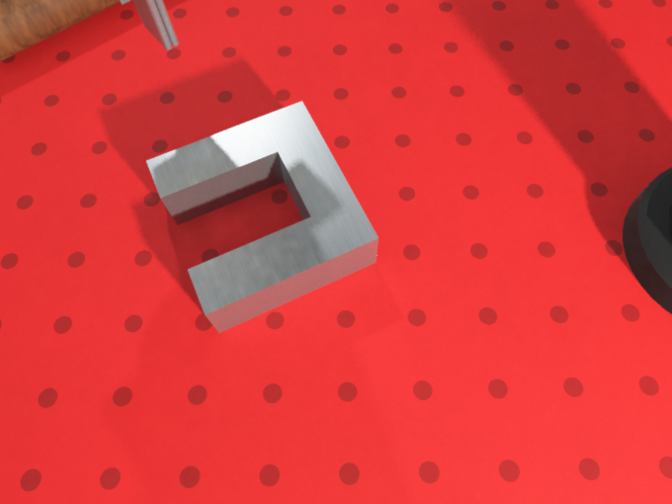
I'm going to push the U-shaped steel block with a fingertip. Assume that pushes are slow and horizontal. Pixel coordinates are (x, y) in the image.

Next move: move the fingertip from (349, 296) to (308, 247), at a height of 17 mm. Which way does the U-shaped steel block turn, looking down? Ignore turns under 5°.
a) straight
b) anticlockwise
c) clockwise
a
